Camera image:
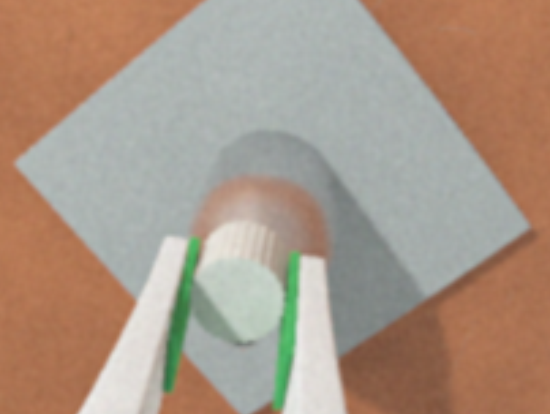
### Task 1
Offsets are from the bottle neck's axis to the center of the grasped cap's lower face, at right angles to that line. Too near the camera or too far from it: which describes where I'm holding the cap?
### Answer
Too near the camera.

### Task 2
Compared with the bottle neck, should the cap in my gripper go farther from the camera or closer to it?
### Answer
It should go farther from the camera.

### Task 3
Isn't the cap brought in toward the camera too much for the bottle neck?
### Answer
Yes
